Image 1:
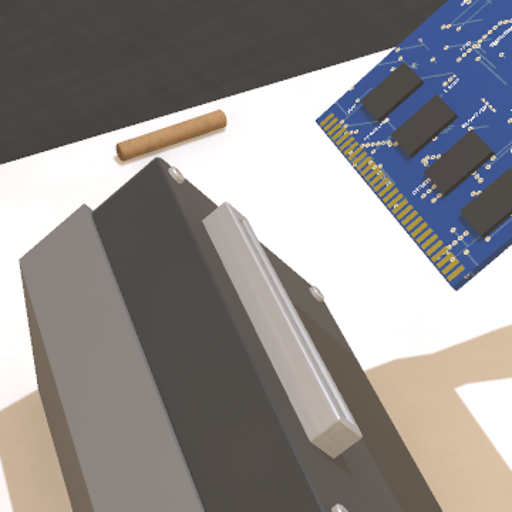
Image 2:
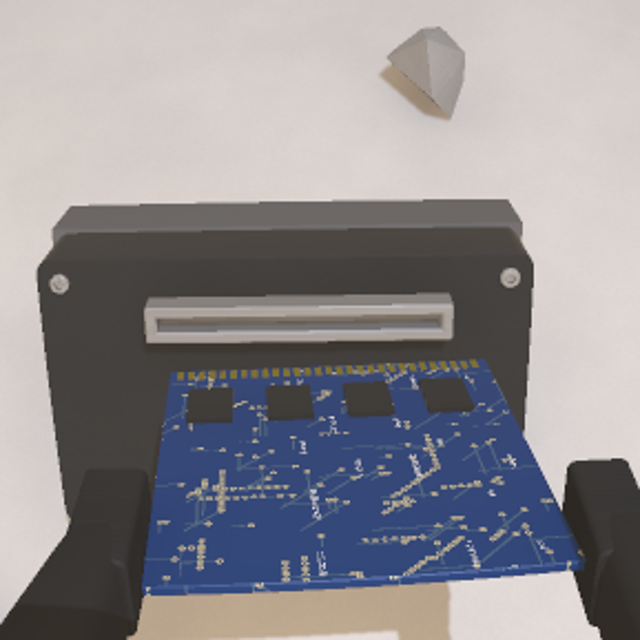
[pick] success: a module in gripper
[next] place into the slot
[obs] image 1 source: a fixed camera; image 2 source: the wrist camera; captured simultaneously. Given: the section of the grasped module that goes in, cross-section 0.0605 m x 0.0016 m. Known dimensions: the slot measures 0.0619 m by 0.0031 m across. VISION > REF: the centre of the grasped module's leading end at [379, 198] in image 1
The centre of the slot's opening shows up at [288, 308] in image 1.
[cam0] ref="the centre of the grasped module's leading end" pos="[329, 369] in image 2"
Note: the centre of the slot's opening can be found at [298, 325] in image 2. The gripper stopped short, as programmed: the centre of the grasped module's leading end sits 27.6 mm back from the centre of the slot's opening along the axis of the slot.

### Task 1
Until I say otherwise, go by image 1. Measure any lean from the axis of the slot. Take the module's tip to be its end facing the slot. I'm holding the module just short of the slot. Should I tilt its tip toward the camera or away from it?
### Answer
Away from the camera.
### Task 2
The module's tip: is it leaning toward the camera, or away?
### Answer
toward
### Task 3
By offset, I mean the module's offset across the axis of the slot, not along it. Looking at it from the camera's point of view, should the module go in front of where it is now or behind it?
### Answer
front
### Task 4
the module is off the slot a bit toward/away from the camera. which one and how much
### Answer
away, 3.2 mm
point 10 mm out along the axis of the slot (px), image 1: [327, 277]
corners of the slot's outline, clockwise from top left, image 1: [236, 212], [244, 219], [351, 421], [342, 414]
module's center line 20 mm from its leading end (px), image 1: [456, 130]
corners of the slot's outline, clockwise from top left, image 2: [155, 320], [441, 316], [441, 329], [156, 333]
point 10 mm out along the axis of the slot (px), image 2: [297, 343]
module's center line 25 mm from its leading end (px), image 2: [340, 430]
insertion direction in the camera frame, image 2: [-0.01, -0.32, 0.95]
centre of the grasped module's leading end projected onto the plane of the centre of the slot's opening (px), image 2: [327, 316]
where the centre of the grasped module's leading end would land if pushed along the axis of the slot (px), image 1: [273, 283]
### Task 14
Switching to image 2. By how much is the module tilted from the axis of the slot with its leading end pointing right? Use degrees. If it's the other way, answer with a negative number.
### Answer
-4
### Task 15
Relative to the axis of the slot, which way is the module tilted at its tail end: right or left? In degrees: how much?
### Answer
4 deg right
